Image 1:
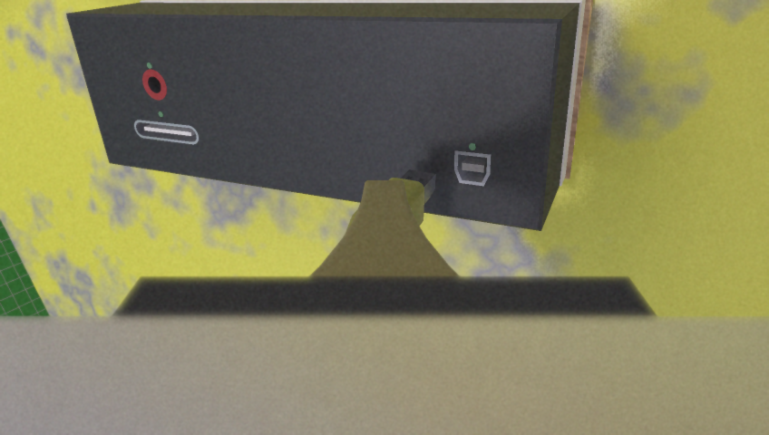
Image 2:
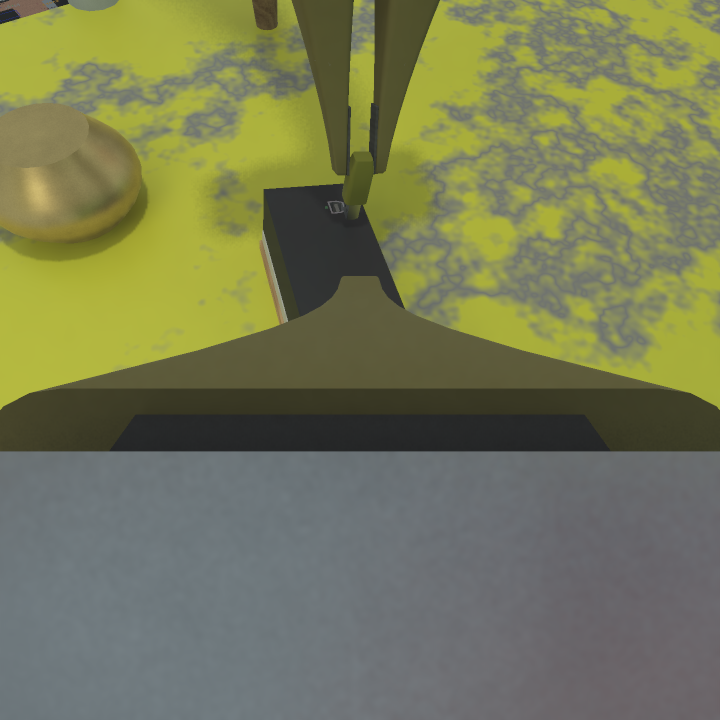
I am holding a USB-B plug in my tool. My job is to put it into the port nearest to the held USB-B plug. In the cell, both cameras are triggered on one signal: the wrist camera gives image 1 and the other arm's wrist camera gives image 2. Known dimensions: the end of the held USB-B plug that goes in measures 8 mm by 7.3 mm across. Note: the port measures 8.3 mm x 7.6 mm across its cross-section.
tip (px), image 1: [422, 183]
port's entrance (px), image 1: [472, 168]
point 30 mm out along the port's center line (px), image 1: [436, 214]
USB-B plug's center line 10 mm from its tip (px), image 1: [409, 197]
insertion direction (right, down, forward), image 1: [0.41, -0.43, 0.80]
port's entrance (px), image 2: [337, 206]
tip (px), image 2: [350, 215]
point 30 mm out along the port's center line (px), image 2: [344, 165]
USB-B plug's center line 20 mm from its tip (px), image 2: [356, 187]
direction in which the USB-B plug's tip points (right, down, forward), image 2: [-0.17, 0.51, 0.84]
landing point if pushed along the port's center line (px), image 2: [349, 222]
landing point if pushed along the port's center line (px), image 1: [428, 176]

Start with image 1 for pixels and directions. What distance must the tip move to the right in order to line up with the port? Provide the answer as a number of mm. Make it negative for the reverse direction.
12.7

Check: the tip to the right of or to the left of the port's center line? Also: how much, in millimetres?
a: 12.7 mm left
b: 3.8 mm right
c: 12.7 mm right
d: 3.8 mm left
a

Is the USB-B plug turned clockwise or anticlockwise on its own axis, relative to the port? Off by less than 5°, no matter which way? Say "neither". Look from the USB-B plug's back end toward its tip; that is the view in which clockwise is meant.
neither

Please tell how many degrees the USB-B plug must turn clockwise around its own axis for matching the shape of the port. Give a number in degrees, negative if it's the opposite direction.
-2

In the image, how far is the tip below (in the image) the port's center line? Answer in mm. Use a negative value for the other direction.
4.5

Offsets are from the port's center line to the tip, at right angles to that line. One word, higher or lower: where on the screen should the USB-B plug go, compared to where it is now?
higher

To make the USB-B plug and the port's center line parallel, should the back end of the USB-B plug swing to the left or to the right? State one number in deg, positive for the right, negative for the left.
0

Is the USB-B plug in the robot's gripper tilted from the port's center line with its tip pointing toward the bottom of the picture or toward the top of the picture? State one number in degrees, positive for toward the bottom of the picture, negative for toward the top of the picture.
0
